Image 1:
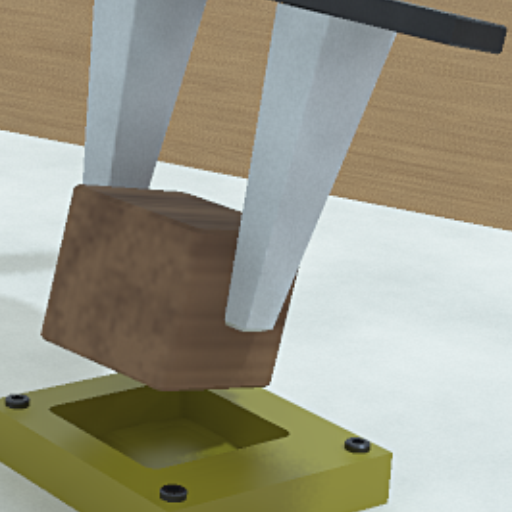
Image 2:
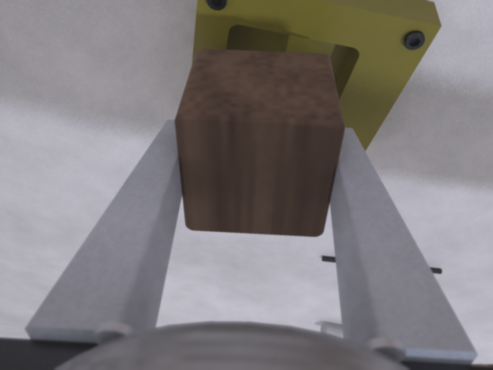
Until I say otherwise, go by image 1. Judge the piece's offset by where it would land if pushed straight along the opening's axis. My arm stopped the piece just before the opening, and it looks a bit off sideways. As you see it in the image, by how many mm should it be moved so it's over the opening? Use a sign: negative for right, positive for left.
-4.0 mm
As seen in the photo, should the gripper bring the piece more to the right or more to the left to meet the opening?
It should bring it more to the right.
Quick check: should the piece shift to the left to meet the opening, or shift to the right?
It should shift to the right.
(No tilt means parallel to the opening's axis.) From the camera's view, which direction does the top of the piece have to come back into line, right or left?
Left
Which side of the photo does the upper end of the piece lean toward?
The right.
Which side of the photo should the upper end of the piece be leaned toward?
The left.
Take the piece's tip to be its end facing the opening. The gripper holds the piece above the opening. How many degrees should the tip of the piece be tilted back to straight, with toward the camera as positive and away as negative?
-8°
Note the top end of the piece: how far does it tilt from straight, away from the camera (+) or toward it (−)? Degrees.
8°
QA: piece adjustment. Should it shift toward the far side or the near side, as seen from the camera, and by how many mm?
Near side, 5.1 mm
